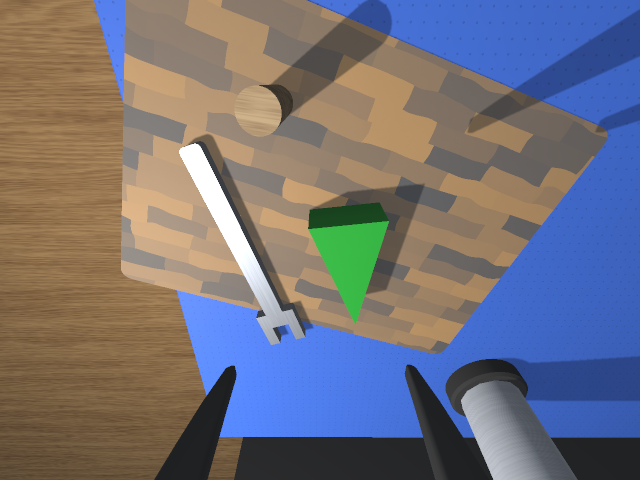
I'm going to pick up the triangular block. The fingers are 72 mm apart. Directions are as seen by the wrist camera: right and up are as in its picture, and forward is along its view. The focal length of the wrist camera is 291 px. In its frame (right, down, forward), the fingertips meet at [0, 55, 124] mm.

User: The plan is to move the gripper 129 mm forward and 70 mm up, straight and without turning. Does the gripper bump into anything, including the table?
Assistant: Yes

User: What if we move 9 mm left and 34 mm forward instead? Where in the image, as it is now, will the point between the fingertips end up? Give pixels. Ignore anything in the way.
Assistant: [303, 341]
